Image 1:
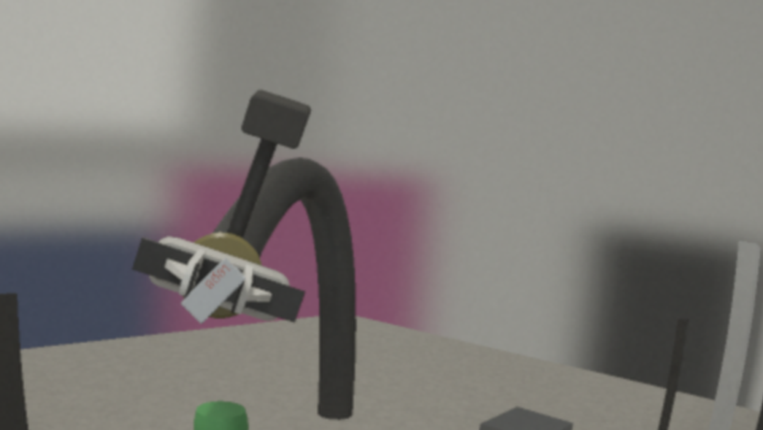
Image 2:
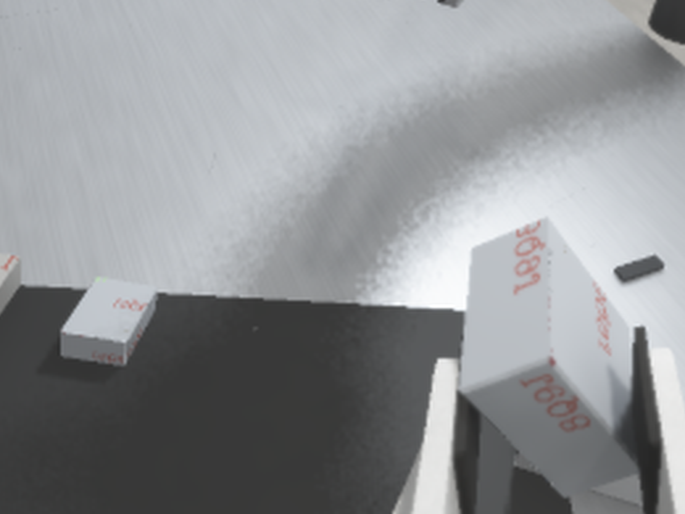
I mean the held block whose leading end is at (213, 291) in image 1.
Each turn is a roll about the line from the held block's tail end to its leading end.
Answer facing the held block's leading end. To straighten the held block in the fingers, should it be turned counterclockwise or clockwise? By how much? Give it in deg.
counterclockwise, 27°
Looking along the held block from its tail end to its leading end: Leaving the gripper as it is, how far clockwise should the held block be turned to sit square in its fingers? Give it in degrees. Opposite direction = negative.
27
